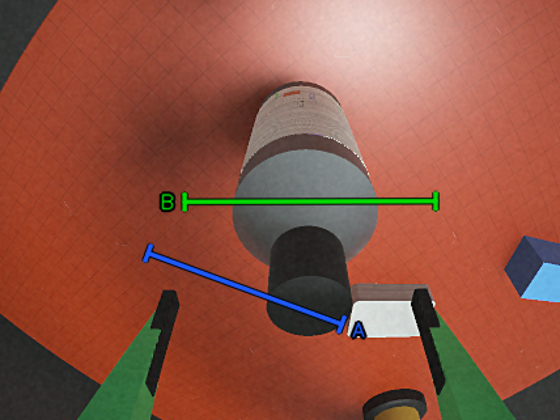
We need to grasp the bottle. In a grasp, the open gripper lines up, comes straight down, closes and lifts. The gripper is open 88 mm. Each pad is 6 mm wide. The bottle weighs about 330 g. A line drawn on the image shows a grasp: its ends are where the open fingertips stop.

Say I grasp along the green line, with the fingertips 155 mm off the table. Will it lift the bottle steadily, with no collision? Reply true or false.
false
